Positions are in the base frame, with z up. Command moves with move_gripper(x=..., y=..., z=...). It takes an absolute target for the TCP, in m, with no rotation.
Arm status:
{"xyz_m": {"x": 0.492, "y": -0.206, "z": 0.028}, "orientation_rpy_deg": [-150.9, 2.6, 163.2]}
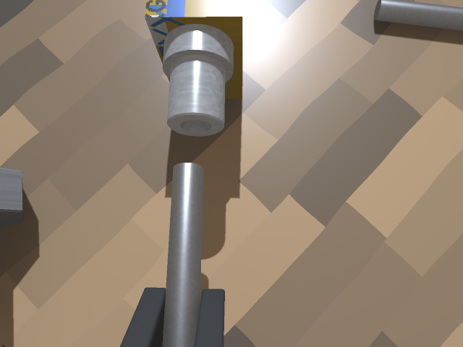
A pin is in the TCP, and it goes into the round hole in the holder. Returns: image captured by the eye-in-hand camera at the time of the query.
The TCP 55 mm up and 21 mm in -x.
move_gripper(x=0.471, y=-0.206, z=0.083)
